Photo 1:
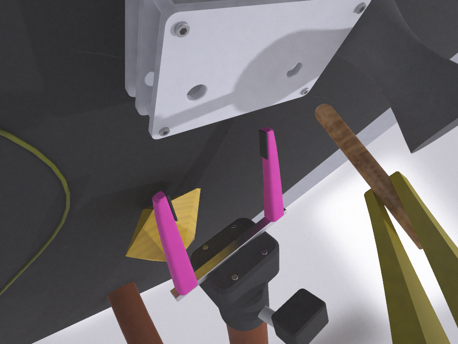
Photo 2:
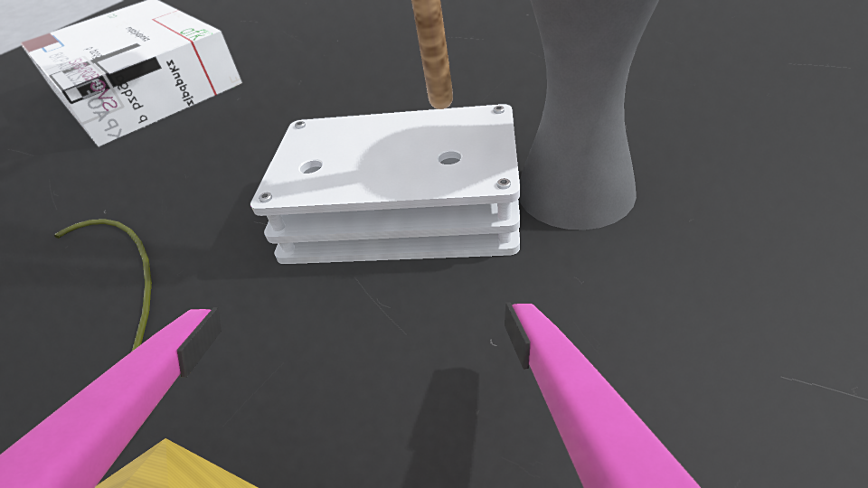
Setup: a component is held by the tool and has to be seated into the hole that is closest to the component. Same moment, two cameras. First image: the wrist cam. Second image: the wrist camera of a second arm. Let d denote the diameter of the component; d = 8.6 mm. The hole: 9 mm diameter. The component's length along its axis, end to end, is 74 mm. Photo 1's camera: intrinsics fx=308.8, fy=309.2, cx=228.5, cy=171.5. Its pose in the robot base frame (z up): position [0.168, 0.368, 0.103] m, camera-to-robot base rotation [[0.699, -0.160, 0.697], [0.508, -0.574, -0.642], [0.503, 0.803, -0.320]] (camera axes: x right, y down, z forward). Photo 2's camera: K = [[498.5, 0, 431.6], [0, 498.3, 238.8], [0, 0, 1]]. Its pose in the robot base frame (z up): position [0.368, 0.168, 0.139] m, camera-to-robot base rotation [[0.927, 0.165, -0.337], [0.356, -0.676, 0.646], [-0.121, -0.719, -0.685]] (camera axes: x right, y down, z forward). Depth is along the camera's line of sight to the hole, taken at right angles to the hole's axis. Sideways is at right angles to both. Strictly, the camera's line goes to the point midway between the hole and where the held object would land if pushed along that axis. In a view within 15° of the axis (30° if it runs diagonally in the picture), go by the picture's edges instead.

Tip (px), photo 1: [319, 106]
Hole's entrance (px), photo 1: [294, 70]
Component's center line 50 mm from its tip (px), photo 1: [389, 193]
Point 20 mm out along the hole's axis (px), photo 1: [318, 100]
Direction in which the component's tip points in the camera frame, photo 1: [-0.48, -0.80, 0.35]
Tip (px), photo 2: [442, 107]
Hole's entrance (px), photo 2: [449, 156]
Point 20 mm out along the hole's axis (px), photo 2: [444, 110]
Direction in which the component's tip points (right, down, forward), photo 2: [0.15, 0.73, 0.66]
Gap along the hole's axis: 22.3 mm
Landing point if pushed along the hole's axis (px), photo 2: [448, 160]
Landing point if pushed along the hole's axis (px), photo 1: [292, 73]
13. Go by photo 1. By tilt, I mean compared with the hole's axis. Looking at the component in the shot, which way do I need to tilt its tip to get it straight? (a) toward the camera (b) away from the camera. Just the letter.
a
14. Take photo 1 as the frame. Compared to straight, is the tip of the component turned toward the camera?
No
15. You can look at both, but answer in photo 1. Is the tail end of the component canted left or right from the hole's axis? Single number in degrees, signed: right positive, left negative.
0
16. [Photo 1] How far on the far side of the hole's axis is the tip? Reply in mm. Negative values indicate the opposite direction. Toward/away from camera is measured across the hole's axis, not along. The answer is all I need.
1.1
